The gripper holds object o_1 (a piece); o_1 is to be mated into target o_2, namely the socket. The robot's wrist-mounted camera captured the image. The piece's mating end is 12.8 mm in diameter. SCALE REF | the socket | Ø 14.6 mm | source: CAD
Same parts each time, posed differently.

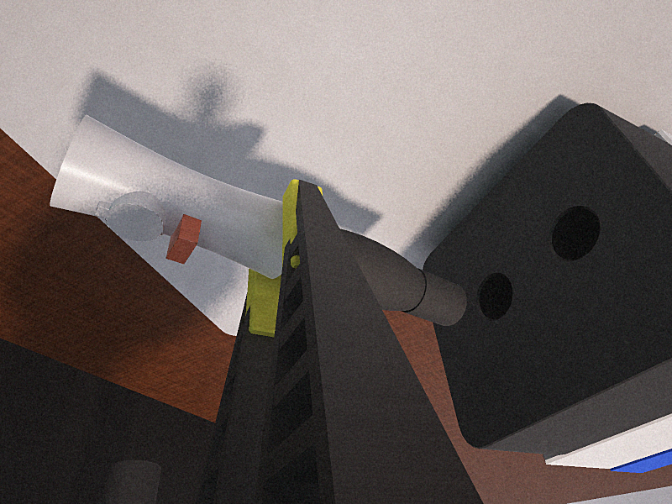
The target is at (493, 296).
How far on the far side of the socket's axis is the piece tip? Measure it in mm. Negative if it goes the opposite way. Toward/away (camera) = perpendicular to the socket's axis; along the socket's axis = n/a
-6
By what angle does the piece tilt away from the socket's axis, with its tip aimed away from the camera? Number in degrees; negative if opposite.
6
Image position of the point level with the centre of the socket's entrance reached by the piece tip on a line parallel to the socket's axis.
(504, 317)

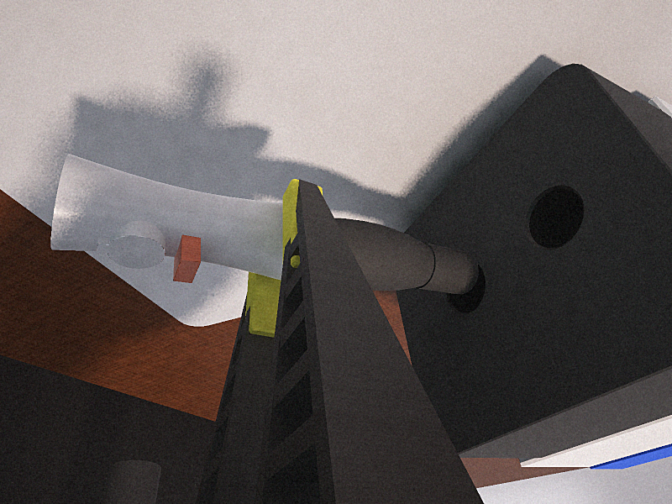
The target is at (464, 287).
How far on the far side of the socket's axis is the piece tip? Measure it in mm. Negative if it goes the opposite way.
2
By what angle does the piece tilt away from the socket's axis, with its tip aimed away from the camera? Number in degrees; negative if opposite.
3
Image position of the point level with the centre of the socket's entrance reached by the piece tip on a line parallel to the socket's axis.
(464, 273)

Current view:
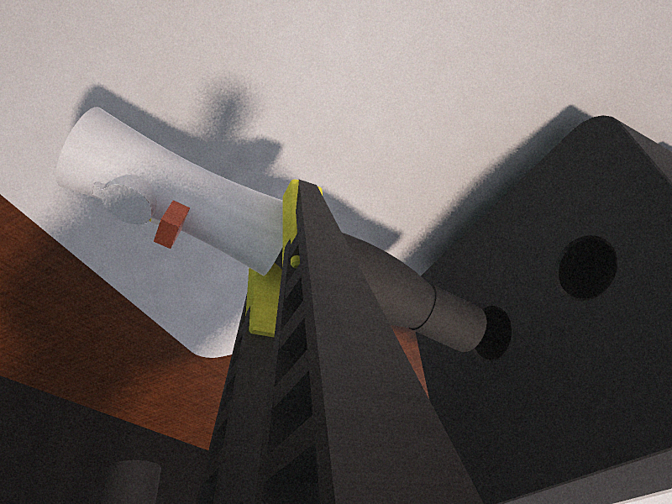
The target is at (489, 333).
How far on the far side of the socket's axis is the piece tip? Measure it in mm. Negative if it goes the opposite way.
-4
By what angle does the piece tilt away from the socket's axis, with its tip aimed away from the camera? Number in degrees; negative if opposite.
-7
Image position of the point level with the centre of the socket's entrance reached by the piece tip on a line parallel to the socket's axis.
(501, 337)

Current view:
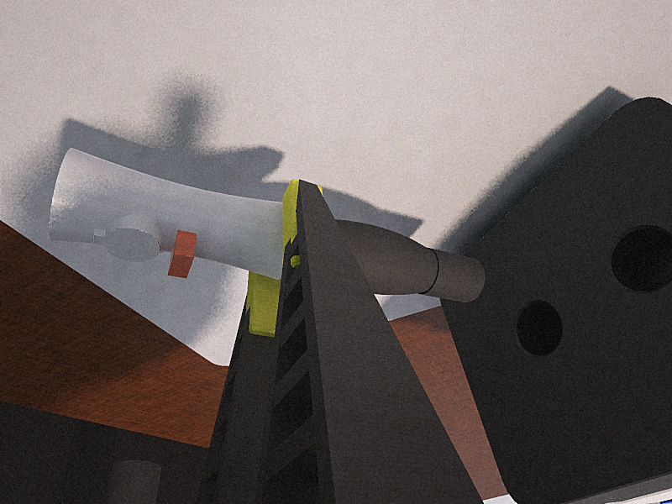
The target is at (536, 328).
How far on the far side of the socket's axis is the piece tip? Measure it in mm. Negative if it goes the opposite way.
11
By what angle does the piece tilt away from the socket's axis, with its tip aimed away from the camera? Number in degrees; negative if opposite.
-1
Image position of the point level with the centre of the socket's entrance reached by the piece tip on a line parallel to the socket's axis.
(510, 288)

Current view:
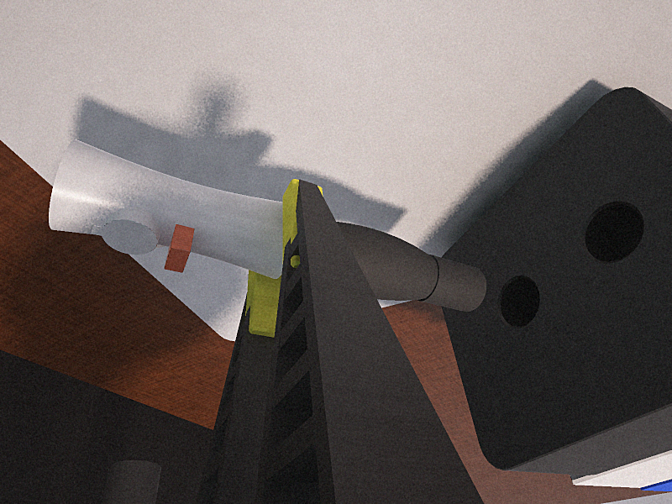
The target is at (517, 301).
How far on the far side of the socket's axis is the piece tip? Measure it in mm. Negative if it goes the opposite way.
0
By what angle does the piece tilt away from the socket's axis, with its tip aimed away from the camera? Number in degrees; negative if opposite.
0
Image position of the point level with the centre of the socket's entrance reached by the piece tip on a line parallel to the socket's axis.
(517, 301)

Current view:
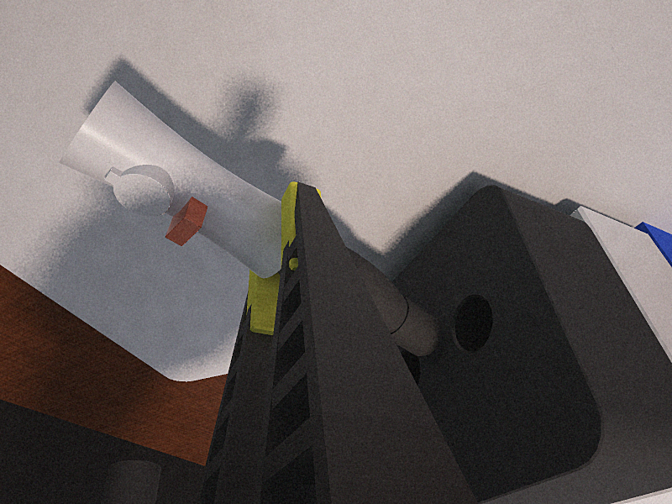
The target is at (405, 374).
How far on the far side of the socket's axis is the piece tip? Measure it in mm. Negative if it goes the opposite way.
-11
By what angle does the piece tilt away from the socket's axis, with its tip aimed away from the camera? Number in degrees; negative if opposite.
14
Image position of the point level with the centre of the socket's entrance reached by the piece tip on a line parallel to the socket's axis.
(431, 337)

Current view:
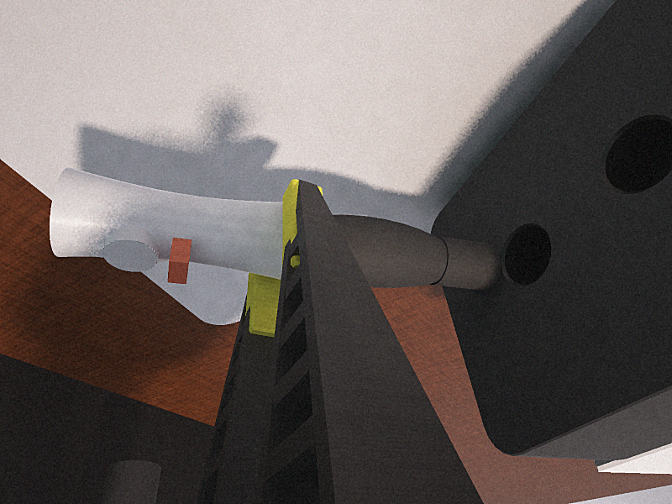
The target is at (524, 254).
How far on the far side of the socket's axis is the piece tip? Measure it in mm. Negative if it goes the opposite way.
11
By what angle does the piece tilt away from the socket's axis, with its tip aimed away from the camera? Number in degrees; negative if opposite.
-3
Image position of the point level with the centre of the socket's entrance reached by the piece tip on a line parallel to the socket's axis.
(488, 267)

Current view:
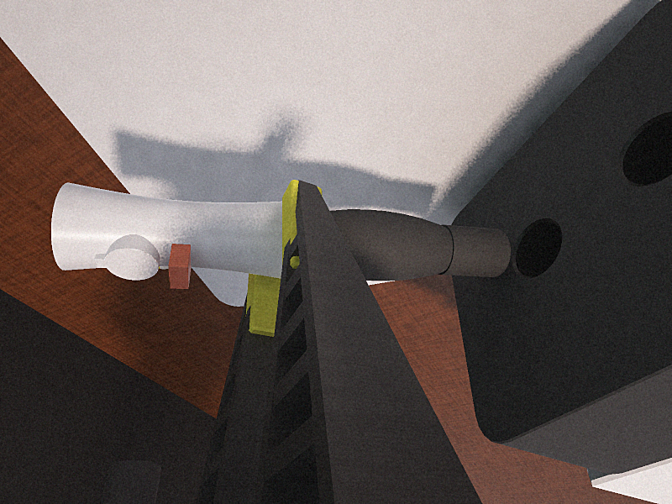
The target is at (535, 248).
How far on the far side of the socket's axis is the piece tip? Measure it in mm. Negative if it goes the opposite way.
7
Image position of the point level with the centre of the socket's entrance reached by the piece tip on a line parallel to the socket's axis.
(508, 258)
